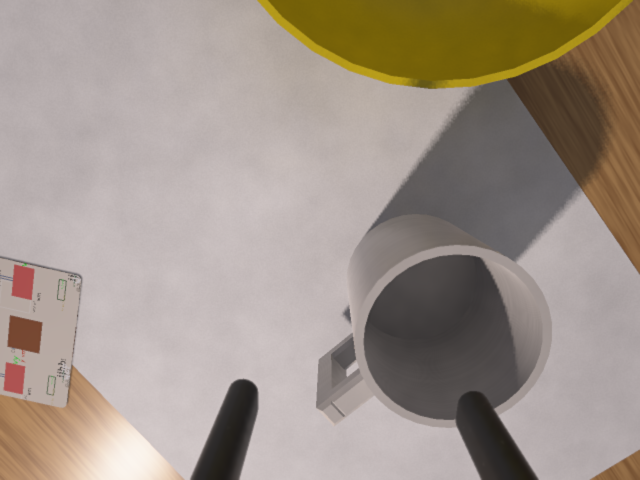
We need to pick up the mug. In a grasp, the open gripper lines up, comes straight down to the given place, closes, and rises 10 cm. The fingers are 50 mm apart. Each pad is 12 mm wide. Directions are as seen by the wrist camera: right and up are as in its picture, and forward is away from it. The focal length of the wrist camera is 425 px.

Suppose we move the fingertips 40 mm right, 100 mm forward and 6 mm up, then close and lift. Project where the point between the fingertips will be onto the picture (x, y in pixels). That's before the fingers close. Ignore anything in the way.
(420, 312)

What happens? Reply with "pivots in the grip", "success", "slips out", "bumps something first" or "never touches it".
bumps something first
